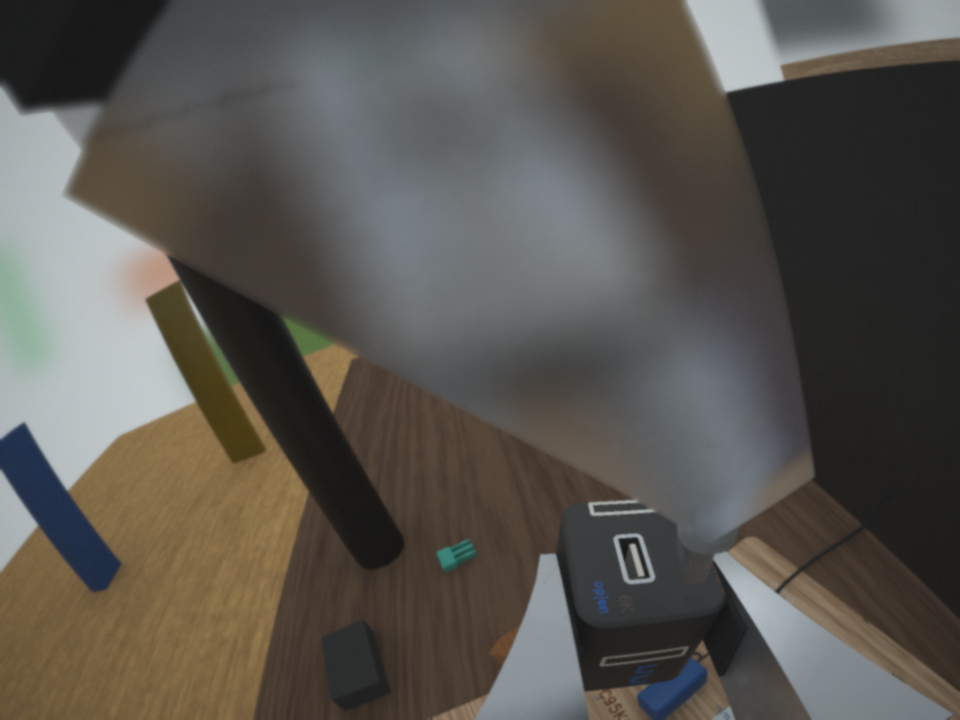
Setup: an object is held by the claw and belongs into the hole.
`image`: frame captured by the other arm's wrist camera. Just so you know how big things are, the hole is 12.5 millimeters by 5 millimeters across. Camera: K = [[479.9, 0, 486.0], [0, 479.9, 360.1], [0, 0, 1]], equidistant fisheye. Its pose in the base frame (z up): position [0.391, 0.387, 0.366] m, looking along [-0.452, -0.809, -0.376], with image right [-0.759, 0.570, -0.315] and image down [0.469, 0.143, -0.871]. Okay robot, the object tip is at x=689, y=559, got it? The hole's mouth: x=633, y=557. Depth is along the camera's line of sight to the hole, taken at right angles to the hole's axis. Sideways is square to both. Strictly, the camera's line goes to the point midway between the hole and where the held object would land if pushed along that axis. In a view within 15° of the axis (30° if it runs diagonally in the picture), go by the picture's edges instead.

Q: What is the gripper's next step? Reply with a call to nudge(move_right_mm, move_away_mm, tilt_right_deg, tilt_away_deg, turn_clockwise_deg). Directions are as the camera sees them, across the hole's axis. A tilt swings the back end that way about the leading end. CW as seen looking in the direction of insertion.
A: nudge(-11.4, 6.8, 4, 3, -11)
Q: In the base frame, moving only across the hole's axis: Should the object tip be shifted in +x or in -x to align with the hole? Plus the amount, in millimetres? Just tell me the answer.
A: -x, 2 mm
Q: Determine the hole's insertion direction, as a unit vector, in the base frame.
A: [0.21, -0.24, -0.95]
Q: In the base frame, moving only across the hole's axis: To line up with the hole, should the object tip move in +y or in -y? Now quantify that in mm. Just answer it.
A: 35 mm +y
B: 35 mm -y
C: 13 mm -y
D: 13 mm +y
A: C
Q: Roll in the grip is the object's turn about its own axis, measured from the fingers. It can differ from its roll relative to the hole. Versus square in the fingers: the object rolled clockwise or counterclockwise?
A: clockwise
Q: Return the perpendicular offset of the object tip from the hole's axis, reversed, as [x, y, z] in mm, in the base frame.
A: [-2.4, -12.8, 2.7]
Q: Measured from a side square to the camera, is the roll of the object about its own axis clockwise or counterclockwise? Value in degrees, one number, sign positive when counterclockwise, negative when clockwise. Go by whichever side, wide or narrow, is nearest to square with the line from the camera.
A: 20
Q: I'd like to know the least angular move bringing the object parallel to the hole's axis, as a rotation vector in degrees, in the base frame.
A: [-3, -4, 0]
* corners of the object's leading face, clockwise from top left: x=675, y=536, x=697, y=536, x=704, y=583, x=681, y=584
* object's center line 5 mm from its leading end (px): x=695, y=542
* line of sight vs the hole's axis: 42 degrees
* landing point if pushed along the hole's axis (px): x=673, y=596
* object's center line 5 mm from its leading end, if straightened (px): x=697, y=542
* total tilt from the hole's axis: 5 degrees
